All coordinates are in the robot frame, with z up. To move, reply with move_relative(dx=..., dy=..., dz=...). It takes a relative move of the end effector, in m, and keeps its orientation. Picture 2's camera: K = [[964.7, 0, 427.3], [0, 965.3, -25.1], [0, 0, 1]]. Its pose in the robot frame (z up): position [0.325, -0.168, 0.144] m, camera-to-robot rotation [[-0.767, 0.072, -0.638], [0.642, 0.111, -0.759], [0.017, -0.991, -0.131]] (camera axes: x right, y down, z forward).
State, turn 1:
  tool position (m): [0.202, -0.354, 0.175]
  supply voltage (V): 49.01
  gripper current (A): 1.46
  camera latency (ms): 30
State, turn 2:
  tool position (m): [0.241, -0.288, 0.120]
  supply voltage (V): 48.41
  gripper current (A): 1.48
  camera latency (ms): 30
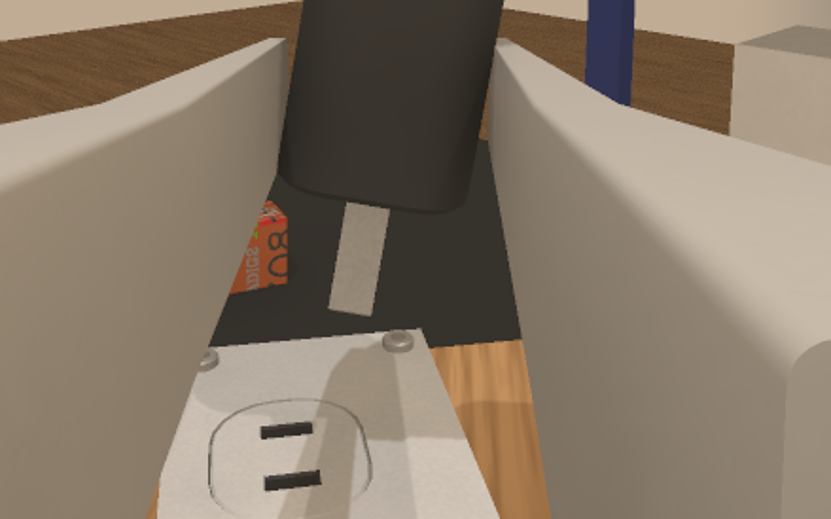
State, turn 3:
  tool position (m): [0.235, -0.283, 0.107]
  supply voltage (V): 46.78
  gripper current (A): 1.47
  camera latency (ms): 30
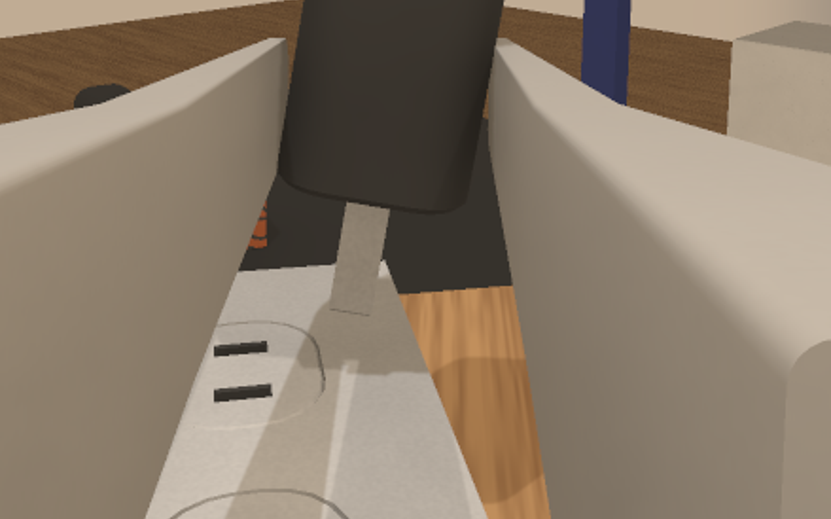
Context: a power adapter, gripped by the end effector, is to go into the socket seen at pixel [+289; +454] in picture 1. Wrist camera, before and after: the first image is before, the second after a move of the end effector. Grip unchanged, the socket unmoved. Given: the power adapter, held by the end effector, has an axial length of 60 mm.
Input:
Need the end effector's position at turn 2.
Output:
[0.241, -0.288, 0.120]
